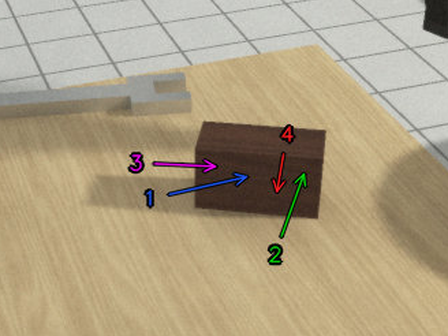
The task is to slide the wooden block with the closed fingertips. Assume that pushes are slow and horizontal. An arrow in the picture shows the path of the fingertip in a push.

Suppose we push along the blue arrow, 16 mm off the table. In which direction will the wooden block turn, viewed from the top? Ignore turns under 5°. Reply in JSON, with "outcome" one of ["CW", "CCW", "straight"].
{"outcome": "CW"}
